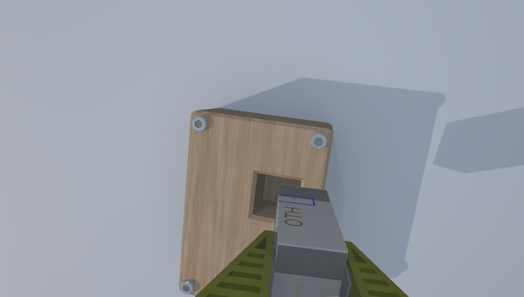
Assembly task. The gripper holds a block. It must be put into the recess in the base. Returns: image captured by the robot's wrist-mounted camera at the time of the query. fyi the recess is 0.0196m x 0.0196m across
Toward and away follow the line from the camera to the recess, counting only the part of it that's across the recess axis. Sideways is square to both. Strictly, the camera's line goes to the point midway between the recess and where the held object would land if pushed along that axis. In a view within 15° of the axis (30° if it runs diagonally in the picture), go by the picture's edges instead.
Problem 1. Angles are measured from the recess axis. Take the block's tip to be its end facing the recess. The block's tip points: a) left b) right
a

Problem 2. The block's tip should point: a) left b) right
b

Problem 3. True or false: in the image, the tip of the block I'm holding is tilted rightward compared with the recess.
False

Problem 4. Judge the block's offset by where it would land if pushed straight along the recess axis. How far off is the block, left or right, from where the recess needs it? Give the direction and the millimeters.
11 mm right

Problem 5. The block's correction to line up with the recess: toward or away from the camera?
Away

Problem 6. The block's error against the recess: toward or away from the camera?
Toward

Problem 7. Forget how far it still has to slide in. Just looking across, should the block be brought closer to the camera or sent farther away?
farther away
